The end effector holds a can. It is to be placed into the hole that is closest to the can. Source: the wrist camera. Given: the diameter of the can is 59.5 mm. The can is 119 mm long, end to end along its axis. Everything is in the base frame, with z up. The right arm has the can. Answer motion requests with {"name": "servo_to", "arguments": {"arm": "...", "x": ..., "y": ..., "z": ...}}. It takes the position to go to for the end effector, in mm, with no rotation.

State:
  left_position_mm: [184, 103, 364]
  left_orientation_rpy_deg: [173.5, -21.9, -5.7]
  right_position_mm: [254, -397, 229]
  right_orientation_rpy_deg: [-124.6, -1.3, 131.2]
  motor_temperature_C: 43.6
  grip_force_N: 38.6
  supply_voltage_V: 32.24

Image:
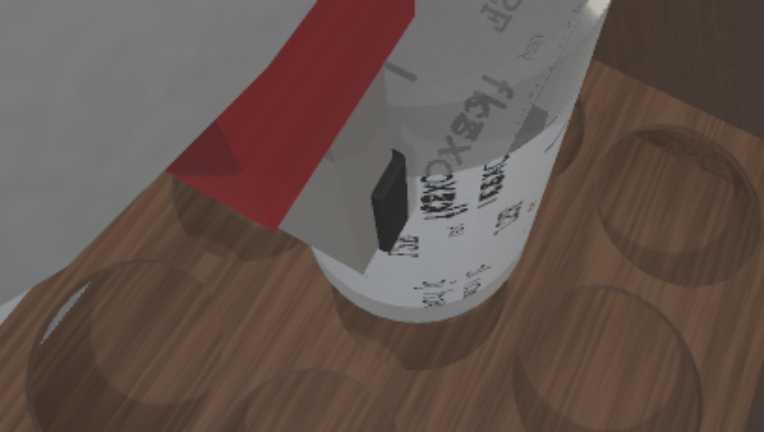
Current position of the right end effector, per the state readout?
[254, -397, 229]
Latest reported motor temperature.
43.6 C
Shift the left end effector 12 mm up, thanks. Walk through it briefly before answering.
Now at [184, 103, 364]
Move by [0, 0, 12]
x: 184 + 0 = 184
y: 103 + 0 = 103
z: 364 + 12 = 376
Answer: {"name": "servo_to", "arguments": {"arm": "left", "x": 184, "y": 103, "z": 376}}
